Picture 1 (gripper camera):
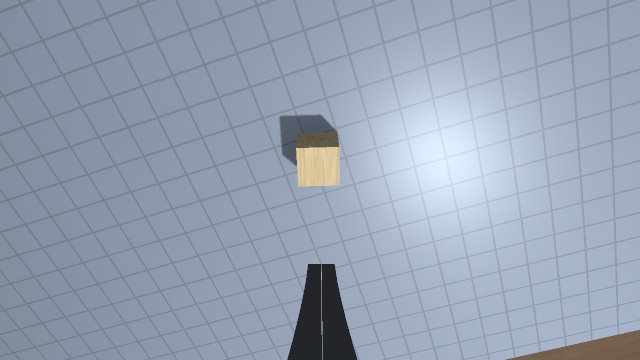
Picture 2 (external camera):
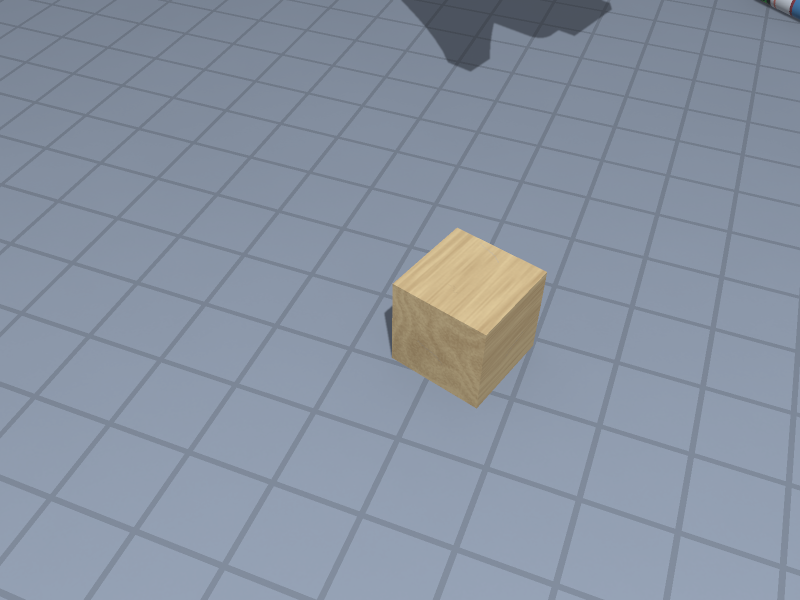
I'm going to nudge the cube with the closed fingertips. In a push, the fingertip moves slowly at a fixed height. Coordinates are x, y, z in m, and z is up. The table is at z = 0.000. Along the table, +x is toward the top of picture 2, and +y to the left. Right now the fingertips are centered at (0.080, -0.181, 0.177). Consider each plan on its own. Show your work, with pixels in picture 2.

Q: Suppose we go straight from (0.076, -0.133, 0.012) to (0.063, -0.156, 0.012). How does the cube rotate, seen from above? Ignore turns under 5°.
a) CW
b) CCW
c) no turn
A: Center of mass: (466, 316)
Path: (357, 279) to (439, 311)
The line of the push goes through the center of mass.
That leaves almost no lever to turn it.
Answer: c

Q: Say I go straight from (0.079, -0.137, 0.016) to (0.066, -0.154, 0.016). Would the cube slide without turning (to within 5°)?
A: Center of mass: (466, 316)
Path: (371, 259) to (432, 293)
The line of the push goes through the center of mass.
That leaves almost no lever to turn it.
Answer: Yes.

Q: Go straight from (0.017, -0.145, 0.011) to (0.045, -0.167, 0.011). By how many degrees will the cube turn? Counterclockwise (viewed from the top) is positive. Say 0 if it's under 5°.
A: Center of mass: (466, 316)
Path: (401, 455) to (484, 366)
Looking along the push, its line passes 0.012 m right of the center of mass.
Pushing on the right turns it counterclockwise.
Answer: 21

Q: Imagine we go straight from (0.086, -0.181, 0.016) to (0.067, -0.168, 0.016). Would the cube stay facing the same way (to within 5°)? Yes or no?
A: Center of mass: (466, 316)
Path: (524, 248) to (486, 292)
The line of the push goes through the center of mass.
That leaves almost no lever to turn it.
Answer: Yes

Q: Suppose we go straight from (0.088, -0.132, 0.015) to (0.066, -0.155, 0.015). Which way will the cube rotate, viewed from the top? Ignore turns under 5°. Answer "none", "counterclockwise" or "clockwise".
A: Center of mass: (466, 316)
Path: (355, 244) to (438, 298)
The line of the push goes through the center of mass.
That leaves almost no lever to turn it.
Answer: none
